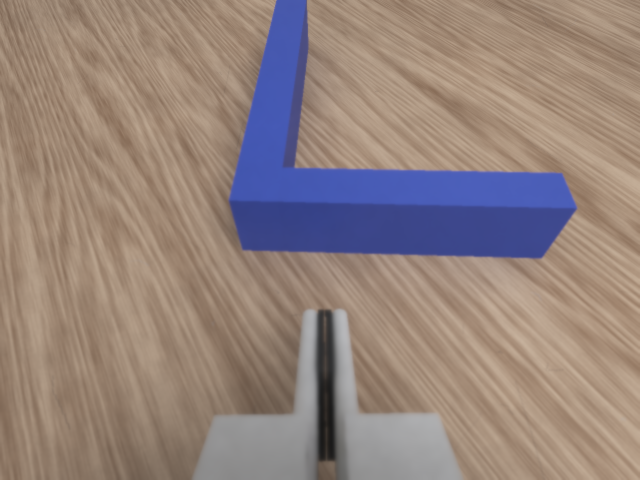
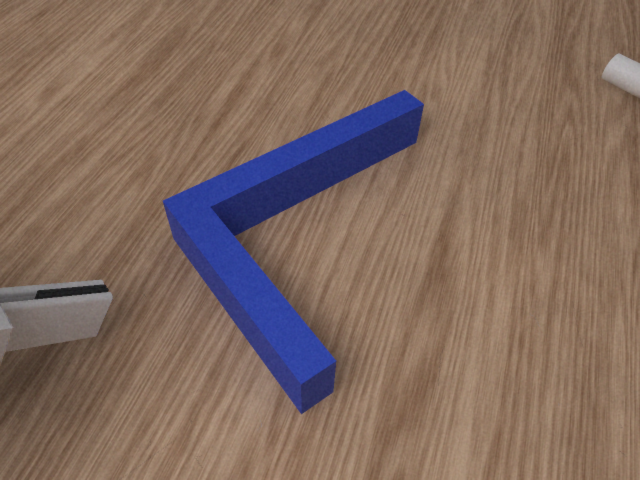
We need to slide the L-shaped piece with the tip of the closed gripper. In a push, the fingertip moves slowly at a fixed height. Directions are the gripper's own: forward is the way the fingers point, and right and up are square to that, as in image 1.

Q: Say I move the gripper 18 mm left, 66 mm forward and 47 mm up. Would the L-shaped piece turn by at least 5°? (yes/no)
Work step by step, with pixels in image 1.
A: The push goes from [325, 347] to [272, 134].
In image 1, it goes mostly up.
The center of mass is at [325, 138]. Projected to the push's height, it's at [325, 125].
The push's line passes left of the center of mass.
Pushing up, left of the center of mass, turns it clockwise.
Answer: yes

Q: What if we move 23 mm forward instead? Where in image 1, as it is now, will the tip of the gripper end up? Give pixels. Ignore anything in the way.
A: [324, 306]
